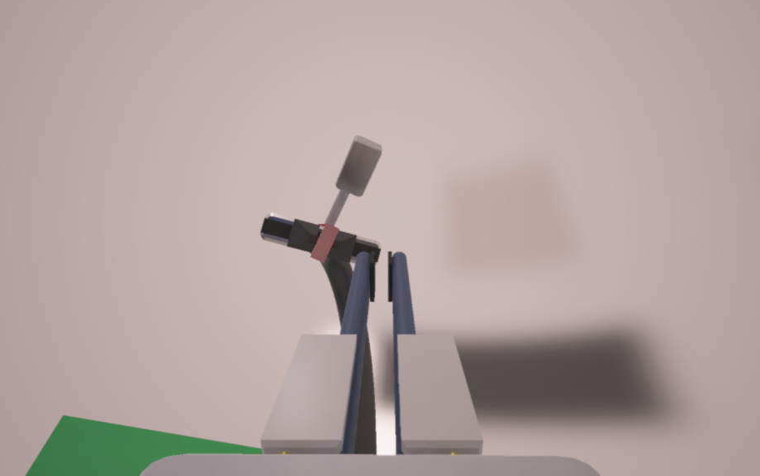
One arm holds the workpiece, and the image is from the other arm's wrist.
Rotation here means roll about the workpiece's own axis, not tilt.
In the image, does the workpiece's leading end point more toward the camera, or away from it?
Toward
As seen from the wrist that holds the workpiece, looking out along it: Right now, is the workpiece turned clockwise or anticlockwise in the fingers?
Anticlockwise
